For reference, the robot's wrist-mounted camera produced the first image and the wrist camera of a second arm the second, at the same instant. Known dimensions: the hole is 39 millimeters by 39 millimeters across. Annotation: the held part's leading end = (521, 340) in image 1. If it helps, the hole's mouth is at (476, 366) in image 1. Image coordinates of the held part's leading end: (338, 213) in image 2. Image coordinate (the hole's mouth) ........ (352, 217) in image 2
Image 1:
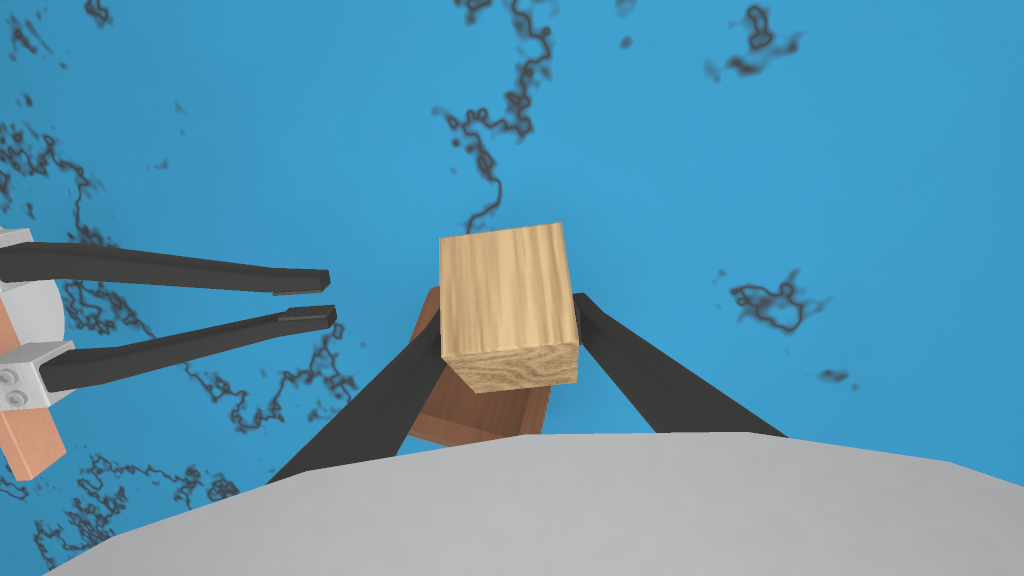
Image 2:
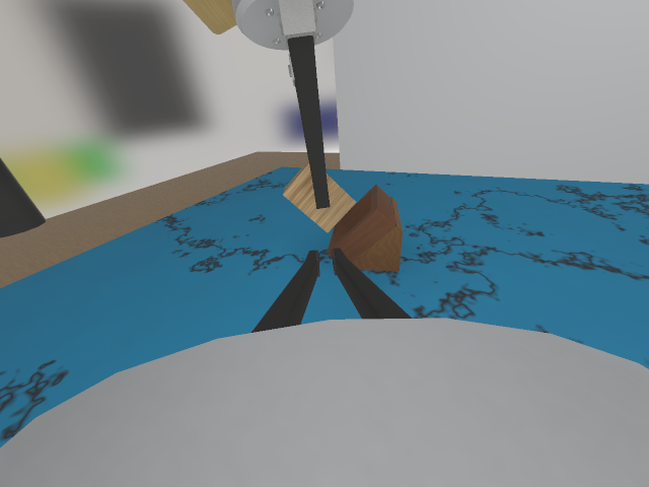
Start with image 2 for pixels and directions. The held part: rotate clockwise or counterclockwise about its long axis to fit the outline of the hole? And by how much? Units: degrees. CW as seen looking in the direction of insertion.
20° clockwise
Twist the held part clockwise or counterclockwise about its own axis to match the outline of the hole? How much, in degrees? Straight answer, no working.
20° clockwise
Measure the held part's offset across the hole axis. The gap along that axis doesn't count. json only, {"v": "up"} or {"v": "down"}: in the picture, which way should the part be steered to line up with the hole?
{"v": "up"}
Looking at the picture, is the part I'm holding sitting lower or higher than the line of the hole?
lower
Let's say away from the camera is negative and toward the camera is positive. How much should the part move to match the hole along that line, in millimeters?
+15.9 mm
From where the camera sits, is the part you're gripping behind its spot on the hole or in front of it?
Behind
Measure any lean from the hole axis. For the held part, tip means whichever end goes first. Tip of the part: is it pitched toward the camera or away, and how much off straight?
Away, 5°
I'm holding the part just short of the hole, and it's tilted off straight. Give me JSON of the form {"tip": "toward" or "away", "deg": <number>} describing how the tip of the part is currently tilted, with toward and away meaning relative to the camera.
{"tip": "away", "deg": 5}
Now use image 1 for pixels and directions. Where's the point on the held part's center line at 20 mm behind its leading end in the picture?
(514, 319)
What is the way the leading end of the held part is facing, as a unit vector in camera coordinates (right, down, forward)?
[0.11, 0.40, 0.91]
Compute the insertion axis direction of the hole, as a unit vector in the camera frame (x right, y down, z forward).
[0.03, 0.43, 0.90]
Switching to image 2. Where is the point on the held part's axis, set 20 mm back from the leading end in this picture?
(320, 197)
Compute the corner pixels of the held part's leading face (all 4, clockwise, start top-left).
(347, 196), (356, 203), (328, 232), (323, 222)
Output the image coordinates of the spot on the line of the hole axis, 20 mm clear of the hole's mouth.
(332, 200)
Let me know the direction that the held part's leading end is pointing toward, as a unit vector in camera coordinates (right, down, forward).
[0.73, 0.61, 0.32]
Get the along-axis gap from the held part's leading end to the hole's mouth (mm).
7.0
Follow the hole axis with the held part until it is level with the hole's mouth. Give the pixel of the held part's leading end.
(344, 219)
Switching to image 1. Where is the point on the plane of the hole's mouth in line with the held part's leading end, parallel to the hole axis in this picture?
(521, 346)
